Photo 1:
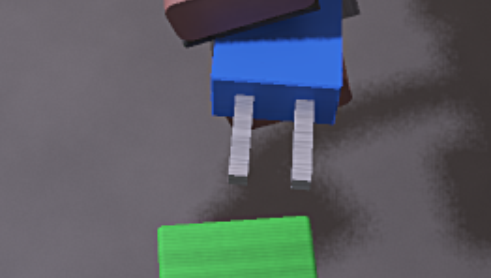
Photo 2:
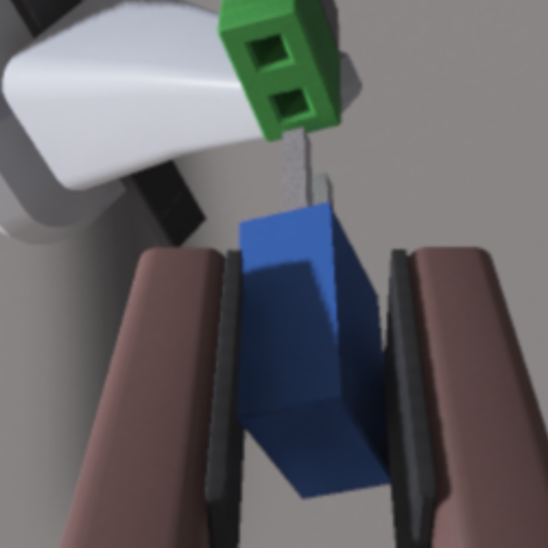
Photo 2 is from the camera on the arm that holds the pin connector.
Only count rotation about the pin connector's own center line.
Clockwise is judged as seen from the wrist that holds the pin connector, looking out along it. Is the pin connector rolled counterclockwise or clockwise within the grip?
counterclockwise
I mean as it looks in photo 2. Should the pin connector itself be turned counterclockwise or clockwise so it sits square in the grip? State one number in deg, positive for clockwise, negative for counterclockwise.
+19
